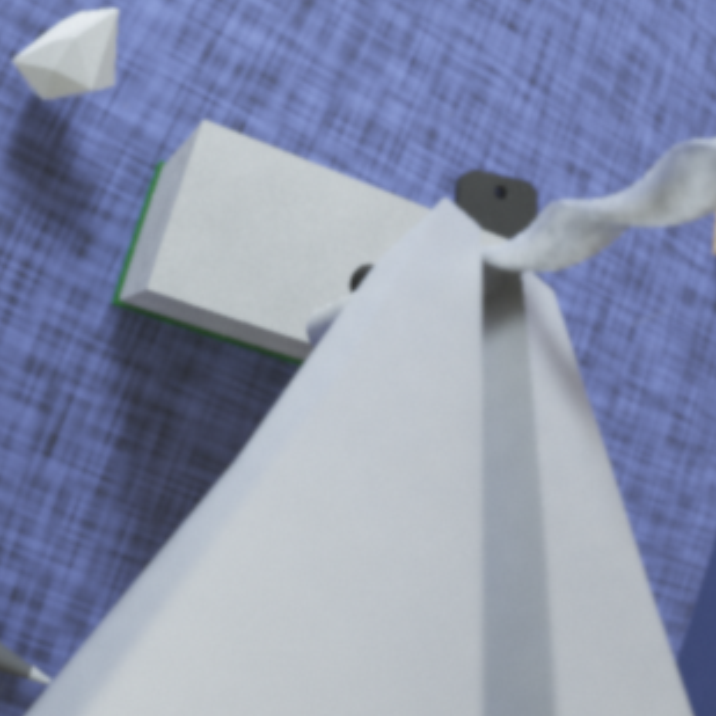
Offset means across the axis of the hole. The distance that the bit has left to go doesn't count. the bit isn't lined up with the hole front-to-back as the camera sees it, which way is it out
forward, toward the camera
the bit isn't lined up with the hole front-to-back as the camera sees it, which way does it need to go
back, away from the camera
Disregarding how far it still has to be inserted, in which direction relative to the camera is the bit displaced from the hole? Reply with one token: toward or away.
toward
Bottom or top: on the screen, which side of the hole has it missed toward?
bottom
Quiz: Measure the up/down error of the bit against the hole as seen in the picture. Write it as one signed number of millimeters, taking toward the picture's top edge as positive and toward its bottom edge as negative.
-7.1 mm
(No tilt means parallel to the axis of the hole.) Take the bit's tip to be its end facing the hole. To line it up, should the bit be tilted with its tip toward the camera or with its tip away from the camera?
Tilt it 8° with its tip away from the camera.
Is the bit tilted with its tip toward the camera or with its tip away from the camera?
It's tilted 8° with its tip toward the camera.
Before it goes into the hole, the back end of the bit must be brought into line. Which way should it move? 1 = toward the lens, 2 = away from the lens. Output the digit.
1
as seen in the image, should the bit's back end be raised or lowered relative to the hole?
it should be lowered.
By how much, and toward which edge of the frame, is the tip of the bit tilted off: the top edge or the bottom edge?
9° toward the bottom edge
